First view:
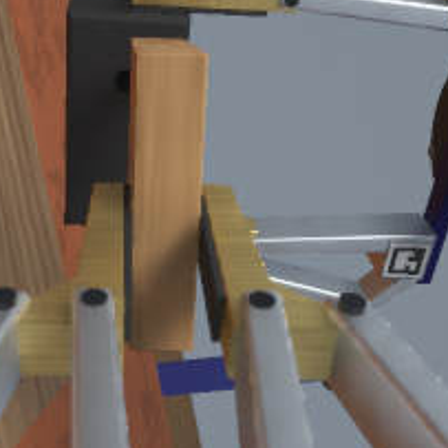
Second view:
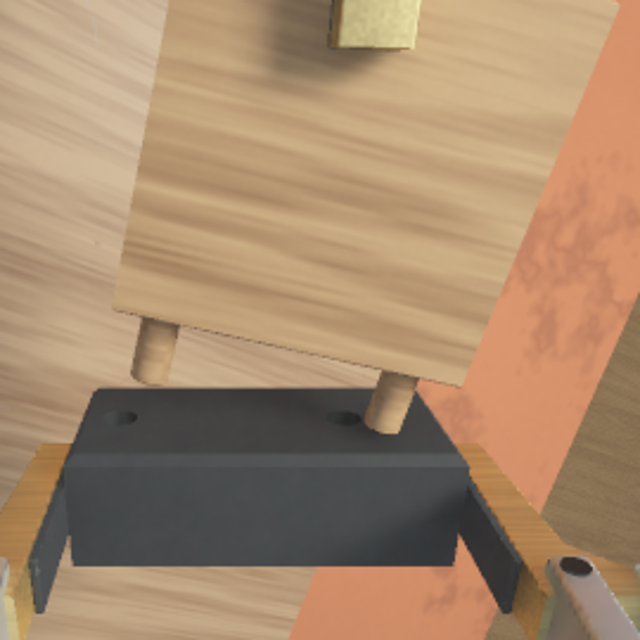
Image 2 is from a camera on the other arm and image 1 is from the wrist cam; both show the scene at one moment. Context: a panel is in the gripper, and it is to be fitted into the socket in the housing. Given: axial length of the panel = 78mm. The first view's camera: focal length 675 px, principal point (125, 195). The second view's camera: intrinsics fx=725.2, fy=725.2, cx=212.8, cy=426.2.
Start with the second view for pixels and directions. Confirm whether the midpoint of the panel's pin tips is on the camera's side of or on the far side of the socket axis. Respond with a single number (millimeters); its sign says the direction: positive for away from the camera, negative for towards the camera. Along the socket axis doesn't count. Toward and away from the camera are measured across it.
-9

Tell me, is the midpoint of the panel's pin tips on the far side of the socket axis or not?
No

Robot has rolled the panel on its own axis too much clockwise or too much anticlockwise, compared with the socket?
anticlockwise

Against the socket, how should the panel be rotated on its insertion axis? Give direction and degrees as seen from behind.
Clockwise 2°

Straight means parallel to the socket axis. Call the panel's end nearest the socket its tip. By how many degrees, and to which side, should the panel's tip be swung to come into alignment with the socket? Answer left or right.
14 degrees, right

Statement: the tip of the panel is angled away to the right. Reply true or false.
false

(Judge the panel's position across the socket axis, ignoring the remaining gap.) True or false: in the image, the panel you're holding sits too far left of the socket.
False

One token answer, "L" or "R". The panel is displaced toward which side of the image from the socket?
R

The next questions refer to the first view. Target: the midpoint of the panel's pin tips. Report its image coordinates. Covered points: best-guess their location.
(151, 140)

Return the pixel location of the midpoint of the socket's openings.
(122, 148)

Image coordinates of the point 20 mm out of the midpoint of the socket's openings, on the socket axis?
(121, 176)

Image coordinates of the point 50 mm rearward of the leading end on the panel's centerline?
(159, 179)

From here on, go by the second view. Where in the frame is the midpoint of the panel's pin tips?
(266, 404)

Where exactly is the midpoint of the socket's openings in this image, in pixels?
(231, 417)

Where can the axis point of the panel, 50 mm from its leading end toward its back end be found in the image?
(345, 138)

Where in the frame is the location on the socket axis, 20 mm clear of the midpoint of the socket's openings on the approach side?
(232, 326)

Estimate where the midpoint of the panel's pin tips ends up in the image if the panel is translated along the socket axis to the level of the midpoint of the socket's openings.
(265, 436)

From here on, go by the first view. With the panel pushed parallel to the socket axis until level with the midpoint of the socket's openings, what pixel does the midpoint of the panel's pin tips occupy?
(150, 131)

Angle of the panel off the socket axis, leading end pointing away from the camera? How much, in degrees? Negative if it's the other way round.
14
